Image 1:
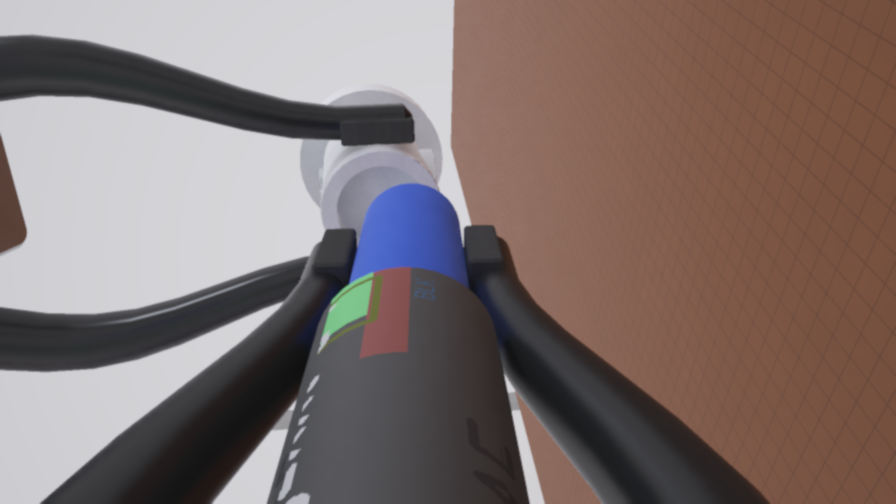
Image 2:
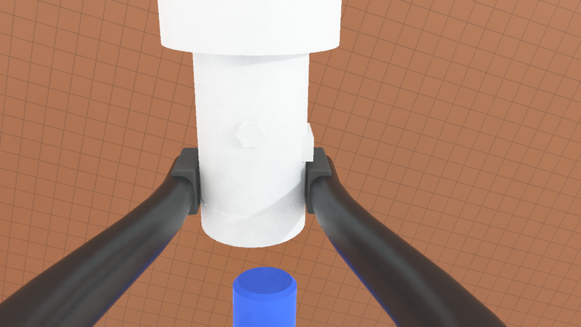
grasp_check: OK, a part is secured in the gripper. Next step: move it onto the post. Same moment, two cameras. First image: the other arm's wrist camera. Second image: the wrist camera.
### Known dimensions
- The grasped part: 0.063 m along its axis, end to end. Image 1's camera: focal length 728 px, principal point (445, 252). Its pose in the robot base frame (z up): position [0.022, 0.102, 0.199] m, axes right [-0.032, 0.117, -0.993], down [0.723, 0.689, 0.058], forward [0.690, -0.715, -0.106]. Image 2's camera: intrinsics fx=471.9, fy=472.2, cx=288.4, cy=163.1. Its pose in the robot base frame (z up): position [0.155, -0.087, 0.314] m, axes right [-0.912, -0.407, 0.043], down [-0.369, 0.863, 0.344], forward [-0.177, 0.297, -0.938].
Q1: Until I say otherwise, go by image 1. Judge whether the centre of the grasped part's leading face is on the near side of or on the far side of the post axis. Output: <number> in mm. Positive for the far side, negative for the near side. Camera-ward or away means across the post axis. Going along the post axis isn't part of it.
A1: 4

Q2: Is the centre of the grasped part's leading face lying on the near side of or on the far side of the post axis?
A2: Far side

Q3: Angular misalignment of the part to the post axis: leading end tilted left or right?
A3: Right

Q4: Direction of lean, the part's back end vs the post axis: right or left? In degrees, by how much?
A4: Left, 6°

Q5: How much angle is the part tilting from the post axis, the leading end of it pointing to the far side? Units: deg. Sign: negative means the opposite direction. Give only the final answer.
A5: -2
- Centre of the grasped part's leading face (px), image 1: (382, 210)
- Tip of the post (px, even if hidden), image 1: (411, 227)
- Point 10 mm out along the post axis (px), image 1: (412, 212)
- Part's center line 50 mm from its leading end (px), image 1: (372, 161)
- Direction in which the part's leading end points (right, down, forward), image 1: [0.14, 0.35, -0.93]
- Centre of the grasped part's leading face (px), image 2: (253, 221)
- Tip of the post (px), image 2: (264, 279)
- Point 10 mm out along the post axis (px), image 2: (265, 249)
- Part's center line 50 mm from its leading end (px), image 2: (251, 38)
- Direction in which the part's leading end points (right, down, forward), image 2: [-0.02, 0.93, 0.36]
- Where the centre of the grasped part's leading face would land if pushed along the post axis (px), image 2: (253, 292)
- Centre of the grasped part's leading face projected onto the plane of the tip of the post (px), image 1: (376, 244)
